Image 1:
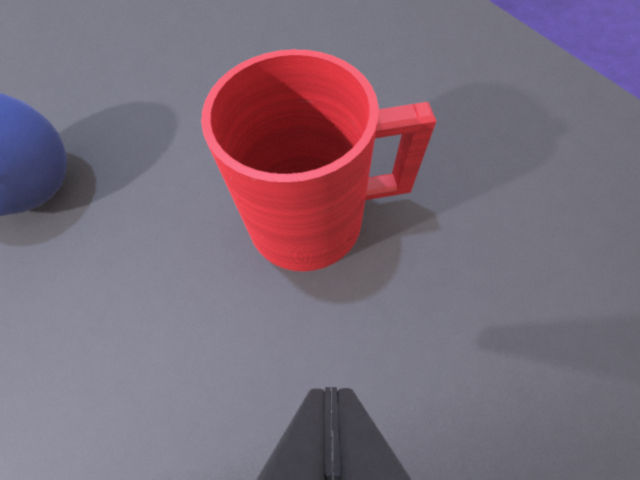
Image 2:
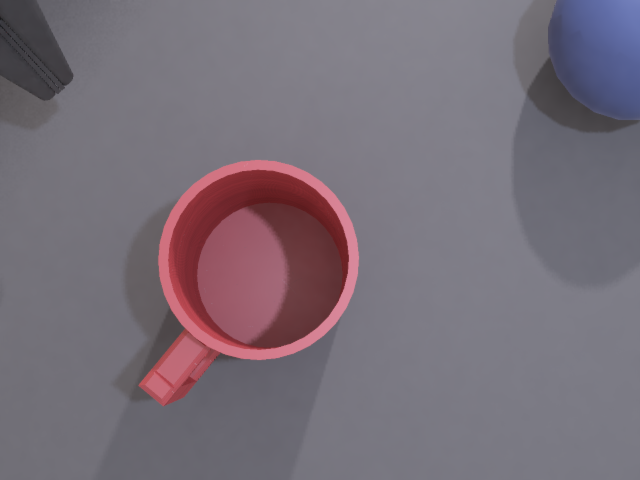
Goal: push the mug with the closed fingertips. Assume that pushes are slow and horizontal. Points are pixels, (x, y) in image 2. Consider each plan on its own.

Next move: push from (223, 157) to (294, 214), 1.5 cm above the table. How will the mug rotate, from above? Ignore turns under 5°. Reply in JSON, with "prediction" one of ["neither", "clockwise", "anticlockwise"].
{"prediction": "clockwise"}

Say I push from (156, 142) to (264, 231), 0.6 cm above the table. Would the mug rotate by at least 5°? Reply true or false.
true

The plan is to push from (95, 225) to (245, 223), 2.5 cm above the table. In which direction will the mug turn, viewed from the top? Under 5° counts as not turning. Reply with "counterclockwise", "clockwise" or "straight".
clockwise
